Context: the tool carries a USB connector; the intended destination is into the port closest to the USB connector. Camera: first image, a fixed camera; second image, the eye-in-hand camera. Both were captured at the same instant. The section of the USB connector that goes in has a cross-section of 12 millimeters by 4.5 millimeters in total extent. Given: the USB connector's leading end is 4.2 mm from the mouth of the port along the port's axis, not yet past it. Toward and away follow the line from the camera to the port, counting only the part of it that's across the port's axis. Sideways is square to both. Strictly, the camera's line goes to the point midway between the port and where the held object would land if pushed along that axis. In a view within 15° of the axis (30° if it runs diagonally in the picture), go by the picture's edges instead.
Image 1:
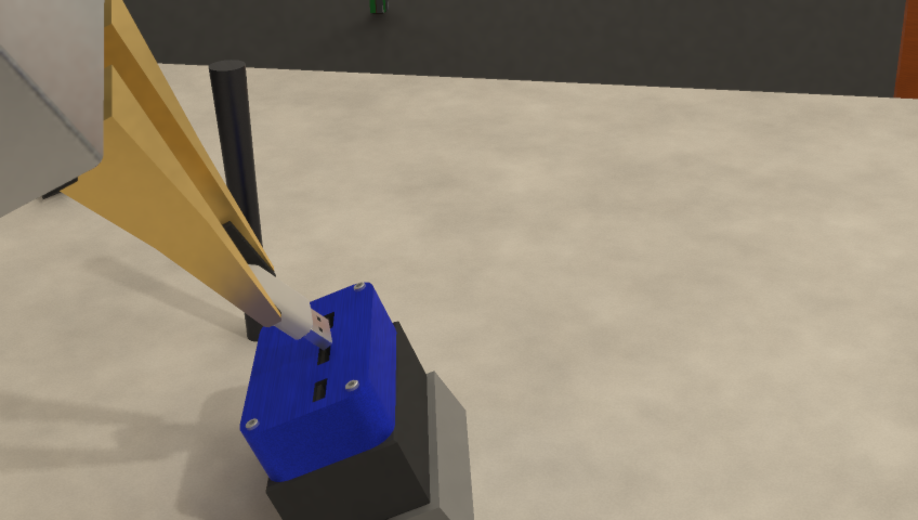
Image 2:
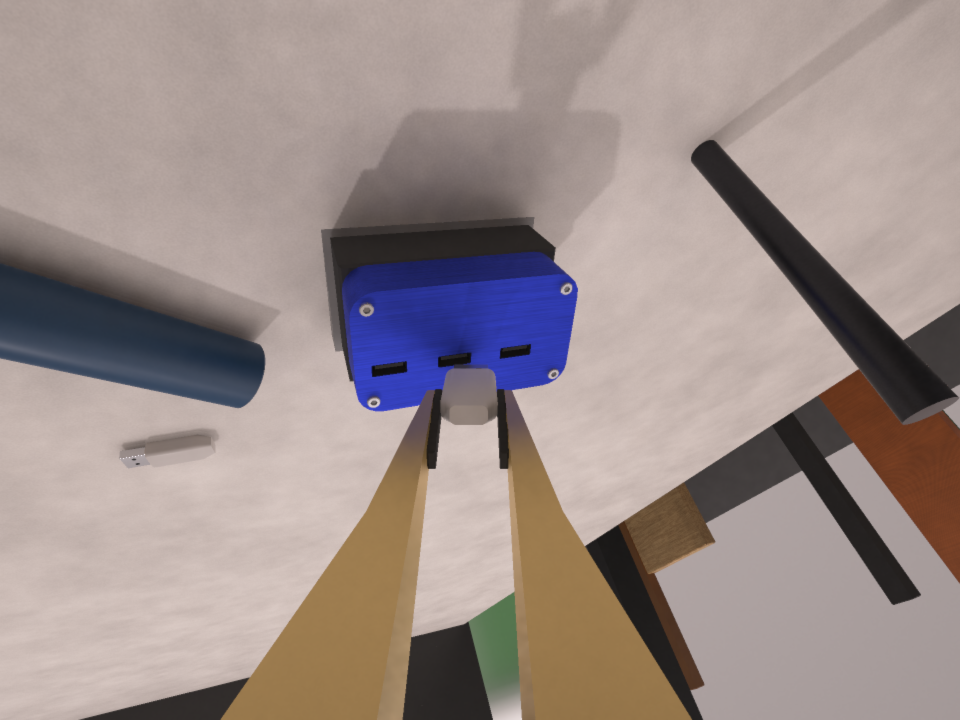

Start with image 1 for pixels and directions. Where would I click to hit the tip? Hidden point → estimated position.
(326, 335)
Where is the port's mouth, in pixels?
(324, 354)
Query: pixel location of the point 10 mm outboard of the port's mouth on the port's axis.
(311, 331)
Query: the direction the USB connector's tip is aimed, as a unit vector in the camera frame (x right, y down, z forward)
[0.61, 0.49, 0.62]
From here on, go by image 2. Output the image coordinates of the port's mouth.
(454, 359)
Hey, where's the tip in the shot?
(471, 370)
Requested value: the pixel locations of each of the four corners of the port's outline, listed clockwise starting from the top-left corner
(438, 356), (471, 352), (470, 363), (438, 367)
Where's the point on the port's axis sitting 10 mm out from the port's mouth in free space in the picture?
(463, 375)
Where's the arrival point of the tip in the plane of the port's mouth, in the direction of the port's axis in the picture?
(467, 363)
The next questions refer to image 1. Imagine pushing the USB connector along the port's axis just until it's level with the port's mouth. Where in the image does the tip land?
(331, 344)
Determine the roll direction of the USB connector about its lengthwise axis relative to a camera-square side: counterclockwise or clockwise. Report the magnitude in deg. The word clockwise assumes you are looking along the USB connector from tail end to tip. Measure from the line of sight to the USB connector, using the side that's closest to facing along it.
clockwise, 31°
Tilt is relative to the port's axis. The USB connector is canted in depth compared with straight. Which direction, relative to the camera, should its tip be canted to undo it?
Toward the camera
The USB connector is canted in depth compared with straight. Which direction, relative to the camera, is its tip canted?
Away from the camera
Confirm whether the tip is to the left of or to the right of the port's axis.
right
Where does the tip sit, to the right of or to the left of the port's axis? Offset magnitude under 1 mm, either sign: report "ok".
right
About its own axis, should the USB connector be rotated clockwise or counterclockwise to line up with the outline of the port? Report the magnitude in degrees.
0°
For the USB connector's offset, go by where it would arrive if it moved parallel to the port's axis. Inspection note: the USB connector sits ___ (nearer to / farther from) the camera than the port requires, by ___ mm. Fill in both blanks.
Farther from, 4 mm
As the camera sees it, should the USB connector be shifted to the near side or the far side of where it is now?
the near side
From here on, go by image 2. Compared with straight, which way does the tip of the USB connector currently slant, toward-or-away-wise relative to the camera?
Away from the camera
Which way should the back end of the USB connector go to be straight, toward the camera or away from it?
Away from the camera, by 24°.
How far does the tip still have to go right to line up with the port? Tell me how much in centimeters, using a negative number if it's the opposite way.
-0.3
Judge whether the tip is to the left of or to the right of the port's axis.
right
